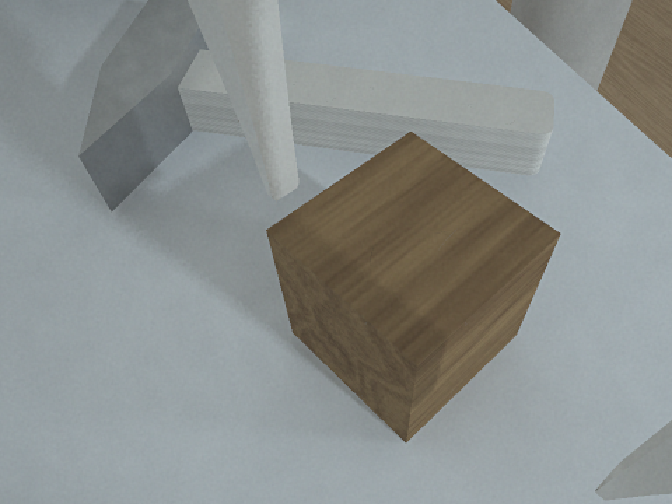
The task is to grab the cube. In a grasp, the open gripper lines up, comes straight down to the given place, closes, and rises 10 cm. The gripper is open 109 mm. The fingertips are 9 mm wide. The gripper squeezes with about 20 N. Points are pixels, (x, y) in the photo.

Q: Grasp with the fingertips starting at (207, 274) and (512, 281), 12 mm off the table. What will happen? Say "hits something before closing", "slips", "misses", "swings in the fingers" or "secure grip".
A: slips
